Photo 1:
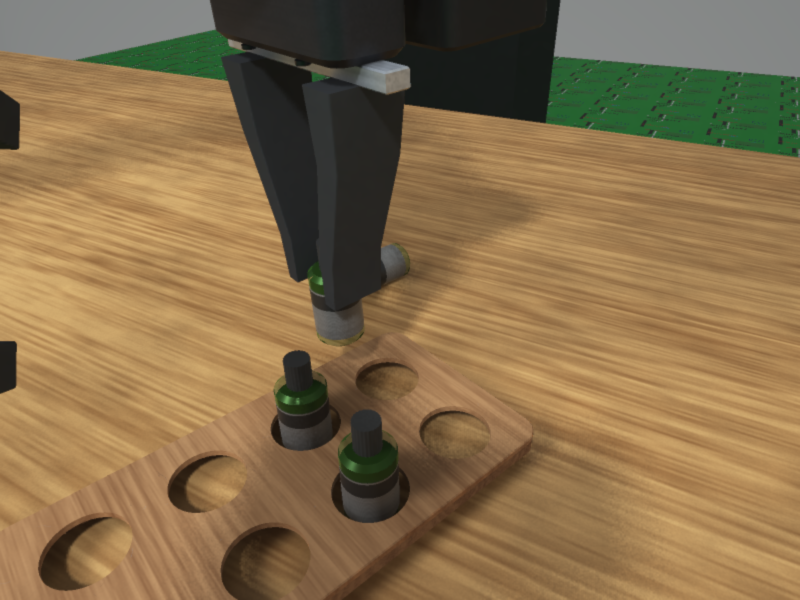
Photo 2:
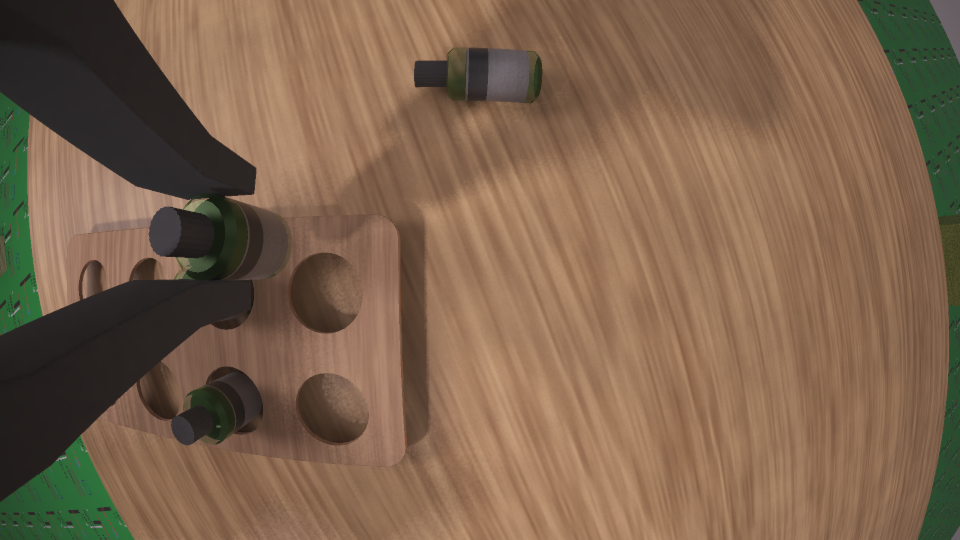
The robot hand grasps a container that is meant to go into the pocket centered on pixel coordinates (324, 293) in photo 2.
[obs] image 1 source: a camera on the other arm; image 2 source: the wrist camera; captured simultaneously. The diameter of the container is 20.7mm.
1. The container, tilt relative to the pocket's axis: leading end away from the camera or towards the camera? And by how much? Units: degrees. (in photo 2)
2° towards

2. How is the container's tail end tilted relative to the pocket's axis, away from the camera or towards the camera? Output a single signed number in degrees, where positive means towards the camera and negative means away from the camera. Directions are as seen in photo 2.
-2

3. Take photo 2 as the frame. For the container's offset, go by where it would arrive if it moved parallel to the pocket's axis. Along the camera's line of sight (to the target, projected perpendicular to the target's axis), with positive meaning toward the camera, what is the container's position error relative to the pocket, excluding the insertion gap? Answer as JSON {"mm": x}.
{"mm": -12}

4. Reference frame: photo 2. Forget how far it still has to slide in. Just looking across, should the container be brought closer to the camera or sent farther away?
closer
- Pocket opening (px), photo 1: (386, 378)
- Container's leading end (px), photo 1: (341, 334)
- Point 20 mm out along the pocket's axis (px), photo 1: (385, 342)
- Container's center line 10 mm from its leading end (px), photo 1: (338, 315)
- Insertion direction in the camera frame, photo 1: [0.02, 0.83, 0.55]
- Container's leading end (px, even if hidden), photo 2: (266, 245)
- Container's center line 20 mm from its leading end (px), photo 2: (230, 240)
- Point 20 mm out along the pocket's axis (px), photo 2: (302, 296)
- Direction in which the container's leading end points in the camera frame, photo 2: [-0.02, 0.01, 1.00]
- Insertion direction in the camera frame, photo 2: [-0.06, 0.01, 1.00]
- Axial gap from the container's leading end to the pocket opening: 22 mm
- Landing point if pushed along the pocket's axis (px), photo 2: (293, 249)
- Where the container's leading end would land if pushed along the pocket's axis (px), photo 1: (344, 372)
